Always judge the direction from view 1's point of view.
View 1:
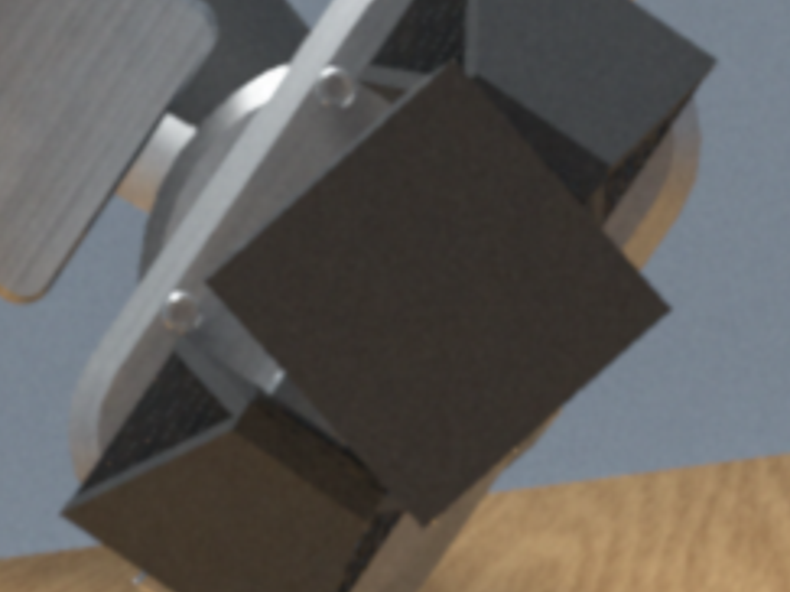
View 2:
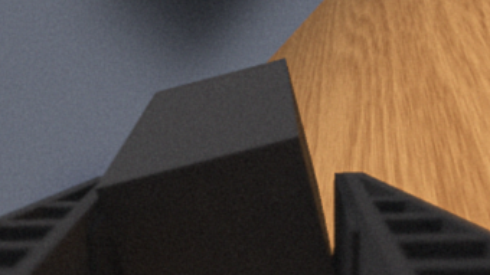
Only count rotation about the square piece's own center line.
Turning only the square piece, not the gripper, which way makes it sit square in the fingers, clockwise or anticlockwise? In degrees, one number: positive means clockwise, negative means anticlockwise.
-14
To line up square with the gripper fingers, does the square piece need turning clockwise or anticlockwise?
Anticlockwise
